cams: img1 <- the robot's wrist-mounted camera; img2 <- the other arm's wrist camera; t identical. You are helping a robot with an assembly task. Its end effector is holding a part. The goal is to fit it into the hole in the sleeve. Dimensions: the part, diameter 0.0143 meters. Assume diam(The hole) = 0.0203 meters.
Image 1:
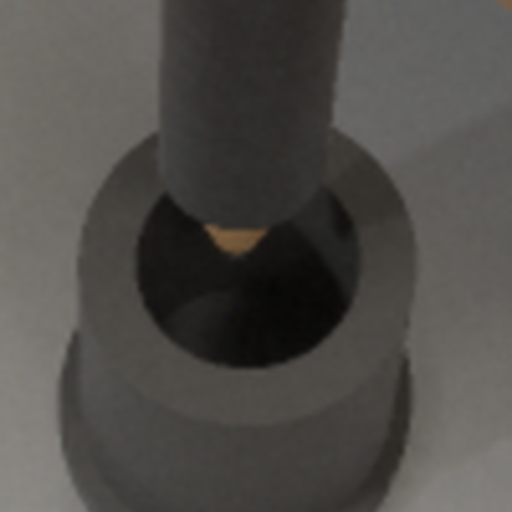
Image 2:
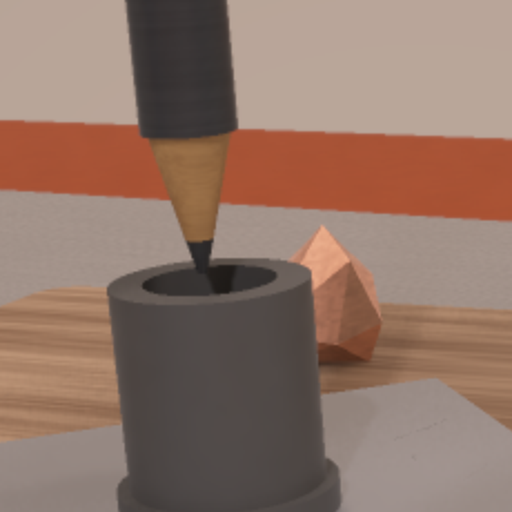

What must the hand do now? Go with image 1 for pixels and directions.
It's lined up and straight, so slide it straight in.
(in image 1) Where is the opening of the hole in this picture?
[248, 260]
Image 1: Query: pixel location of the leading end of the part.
[234, 253]
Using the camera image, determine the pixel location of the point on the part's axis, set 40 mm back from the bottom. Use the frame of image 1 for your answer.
[250, 47]
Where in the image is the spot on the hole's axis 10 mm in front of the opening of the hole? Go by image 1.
[252, 214]
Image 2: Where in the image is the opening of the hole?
[209, 280]
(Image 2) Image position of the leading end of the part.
[202, 273]
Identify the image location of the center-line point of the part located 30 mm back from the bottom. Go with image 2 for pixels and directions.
[182, 67]
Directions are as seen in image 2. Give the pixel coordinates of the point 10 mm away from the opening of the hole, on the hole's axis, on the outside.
[203, 213]
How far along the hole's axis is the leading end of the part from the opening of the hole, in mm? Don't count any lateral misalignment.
1 mm
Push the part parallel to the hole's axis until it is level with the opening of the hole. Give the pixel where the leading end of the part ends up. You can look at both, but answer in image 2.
[203, 282]
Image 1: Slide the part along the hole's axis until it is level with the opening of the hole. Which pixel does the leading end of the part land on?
[234, 260]
